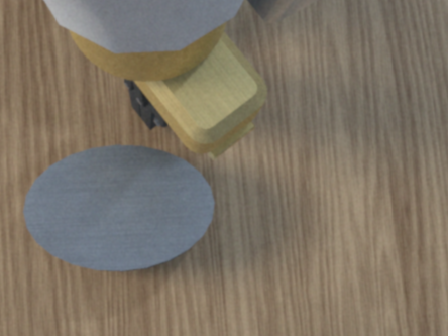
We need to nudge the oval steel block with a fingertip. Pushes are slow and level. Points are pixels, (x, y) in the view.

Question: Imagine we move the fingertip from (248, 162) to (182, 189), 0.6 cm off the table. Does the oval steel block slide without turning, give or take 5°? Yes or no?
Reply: Yes
